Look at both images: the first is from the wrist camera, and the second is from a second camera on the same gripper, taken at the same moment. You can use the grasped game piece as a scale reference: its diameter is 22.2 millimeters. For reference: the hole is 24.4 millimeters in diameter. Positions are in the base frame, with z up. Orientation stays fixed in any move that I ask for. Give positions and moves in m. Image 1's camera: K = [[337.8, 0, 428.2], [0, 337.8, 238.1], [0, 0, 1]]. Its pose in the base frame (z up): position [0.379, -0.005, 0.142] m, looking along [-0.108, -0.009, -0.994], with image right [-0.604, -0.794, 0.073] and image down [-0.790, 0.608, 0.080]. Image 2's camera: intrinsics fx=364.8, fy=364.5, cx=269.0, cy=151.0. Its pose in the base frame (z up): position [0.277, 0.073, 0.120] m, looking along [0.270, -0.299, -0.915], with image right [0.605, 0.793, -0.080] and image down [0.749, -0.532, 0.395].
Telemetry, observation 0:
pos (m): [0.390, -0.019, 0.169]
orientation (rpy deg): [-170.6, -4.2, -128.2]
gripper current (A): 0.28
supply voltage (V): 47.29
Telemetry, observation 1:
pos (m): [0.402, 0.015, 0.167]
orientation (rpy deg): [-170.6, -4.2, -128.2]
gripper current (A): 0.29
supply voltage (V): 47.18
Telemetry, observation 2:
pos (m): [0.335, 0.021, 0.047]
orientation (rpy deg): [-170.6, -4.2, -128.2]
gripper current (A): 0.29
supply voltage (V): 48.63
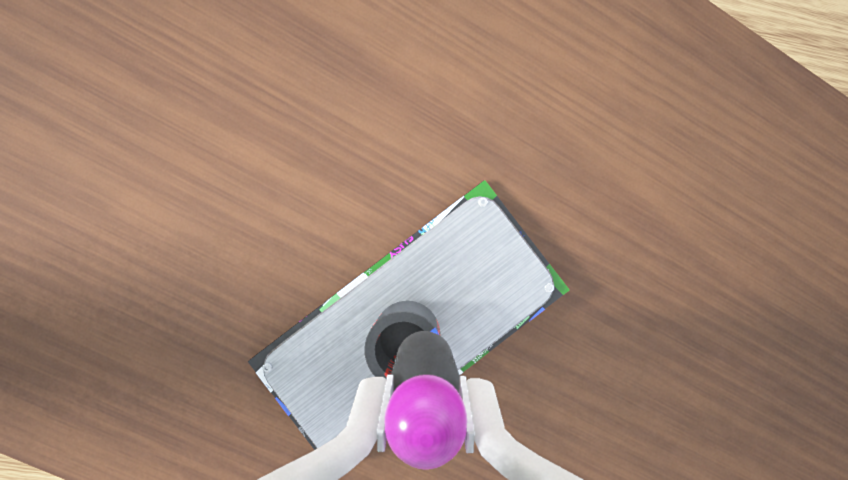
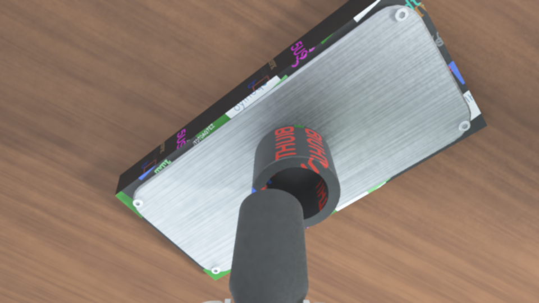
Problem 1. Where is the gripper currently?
[0.335, 0.021, 0.047]

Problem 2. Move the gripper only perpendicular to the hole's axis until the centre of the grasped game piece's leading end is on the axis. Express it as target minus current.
[0.006, 0.007, -0.001]

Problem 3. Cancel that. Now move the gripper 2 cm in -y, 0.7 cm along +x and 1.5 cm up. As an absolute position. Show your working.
Now at [0.335, 0.021, 0.047]
Move by [0.007, -0.020, 0.015]
x: 0.335 + 0.007 = 0.342
y: 0.021 - 0.020 = 0.001
z: 0.047 + 0.015 = 0.062
Final answer: [0.342, 0.001, 0.062]
